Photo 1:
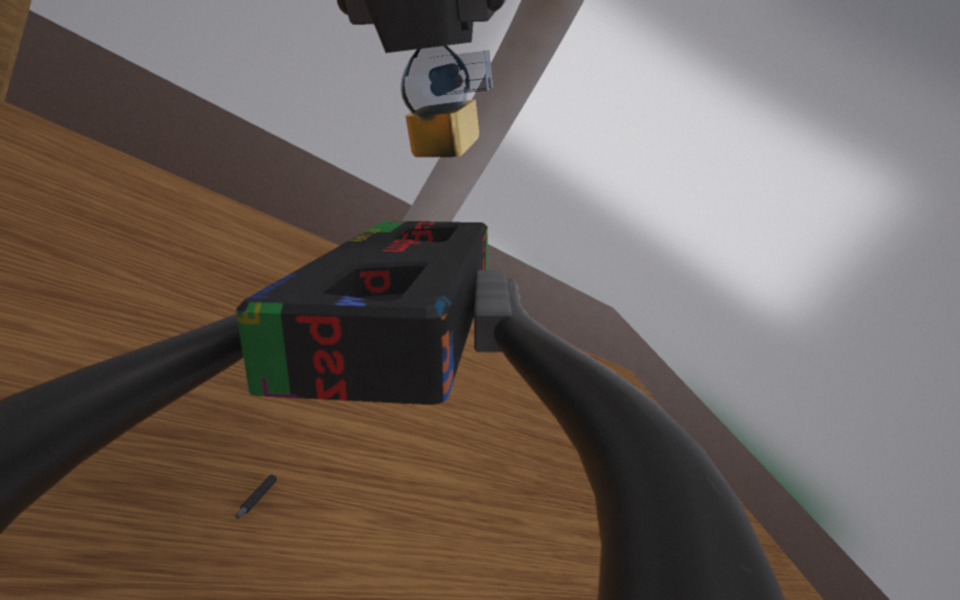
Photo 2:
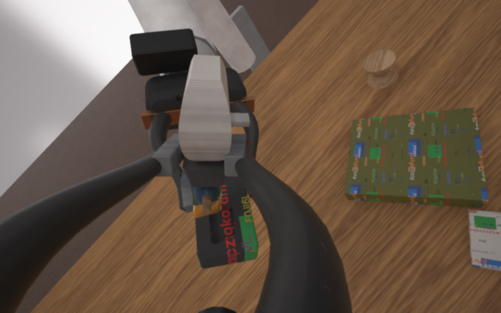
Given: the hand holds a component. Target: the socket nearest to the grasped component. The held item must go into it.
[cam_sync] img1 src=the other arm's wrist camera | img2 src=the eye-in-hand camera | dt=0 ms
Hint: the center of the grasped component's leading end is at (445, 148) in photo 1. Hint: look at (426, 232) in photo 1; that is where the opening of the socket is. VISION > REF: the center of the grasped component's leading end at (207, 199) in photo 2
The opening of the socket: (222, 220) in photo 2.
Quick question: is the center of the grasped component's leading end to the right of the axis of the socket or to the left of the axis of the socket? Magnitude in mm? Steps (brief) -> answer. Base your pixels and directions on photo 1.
Tip at (445, 148), socket at (426, 232)
Gap along the axis ≈ 22.3 mm
Pushed straight in, it lands at (447, 233)
Its miss has a component of 21.2 px to the right
Scale that way ≈ 3.66 px/mm
Offset = 21.2 / 3.66 = 5.8 mm
Answer: right, 5.8 mm
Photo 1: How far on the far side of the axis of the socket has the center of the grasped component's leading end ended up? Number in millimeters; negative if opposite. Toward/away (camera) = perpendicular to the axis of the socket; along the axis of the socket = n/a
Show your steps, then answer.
Photo 1: tip at (445, 148), socket at (426, 232)
Photo 2: tip at (207, 199), socket at (222, 220)
Let g be the gap along the axis, d the offset away from photo 1's camera, and s the offset to the right in photo 1
s ≈ 5.8 mm
In photo 1 it looks 21.4 mm out along the axis: 0.98 g + 0.18 d = 21.4
In photo 2 it looks 11.9 mm out along the axis: 0.47 g - 0.87 d - 0.18 s = 11.9
Solving: g = 22.4 mm, d = -2.8 mm
Answer: -2.8
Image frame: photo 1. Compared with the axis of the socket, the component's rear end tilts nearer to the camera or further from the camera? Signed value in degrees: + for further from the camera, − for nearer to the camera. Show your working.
If it were straight, the component would be seen about 89° from end-on
It's seen about 80° from end-on
Its rear end leans 89 - 80 = 9° nearer to the camera, so its tip points further from the camera
Answer: -9
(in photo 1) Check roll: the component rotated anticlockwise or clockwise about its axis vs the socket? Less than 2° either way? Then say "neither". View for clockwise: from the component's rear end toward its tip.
clockwise
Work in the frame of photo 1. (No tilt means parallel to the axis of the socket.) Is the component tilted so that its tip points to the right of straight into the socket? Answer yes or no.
yes
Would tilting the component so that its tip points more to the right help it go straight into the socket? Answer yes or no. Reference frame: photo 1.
no
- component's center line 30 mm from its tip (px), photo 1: (427, 16)
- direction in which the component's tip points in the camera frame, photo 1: [0.11, 0.89, 0.45]
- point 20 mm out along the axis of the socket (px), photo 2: (220, 203)
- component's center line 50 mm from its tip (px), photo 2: (207, 116)
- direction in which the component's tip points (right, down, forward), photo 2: [-0.09, 0.79, 0.61]
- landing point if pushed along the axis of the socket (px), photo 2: (211, 219)
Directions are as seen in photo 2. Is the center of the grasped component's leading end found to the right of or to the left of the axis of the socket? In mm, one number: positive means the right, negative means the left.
-6.2
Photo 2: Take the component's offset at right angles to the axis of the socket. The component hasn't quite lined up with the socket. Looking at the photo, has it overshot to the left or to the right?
It has overshot to the left.
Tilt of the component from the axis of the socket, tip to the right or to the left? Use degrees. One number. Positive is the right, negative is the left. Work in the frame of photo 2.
-6
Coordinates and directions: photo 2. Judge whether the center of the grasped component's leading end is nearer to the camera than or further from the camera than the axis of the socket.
further
